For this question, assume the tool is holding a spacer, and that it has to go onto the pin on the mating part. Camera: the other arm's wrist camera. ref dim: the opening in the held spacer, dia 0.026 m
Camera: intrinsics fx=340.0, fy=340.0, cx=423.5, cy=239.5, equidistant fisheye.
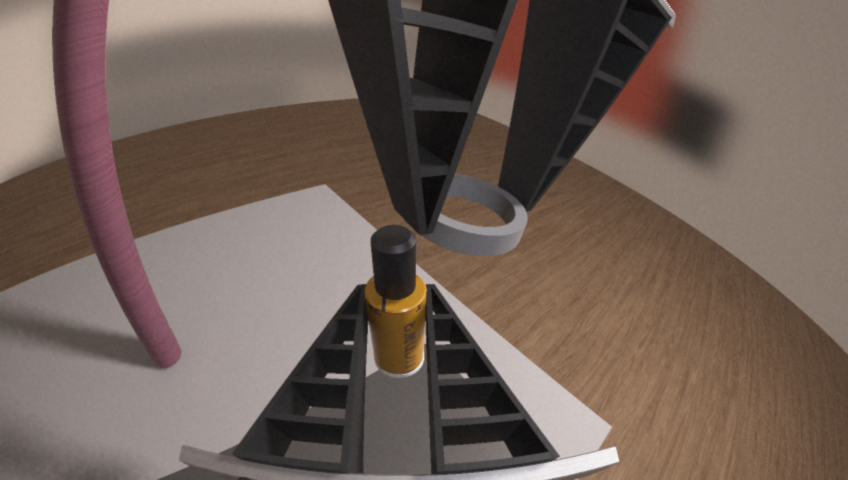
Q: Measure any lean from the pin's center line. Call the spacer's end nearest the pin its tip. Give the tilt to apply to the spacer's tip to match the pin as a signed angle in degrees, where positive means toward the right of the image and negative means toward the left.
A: +9°

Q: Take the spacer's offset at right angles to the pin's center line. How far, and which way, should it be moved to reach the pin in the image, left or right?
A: 21 mm left

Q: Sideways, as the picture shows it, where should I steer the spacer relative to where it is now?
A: Further left

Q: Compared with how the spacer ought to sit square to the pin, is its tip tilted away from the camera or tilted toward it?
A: Toward it

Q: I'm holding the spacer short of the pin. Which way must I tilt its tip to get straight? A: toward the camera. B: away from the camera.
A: B

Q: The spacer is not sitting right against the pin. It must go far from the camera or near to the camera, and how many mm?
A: Far from the camera, by 11 mm.

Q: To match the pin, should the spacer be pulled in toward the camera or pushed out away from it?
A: Pushed out

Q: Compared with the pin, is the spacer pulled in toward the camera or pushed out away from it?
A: Pulled in
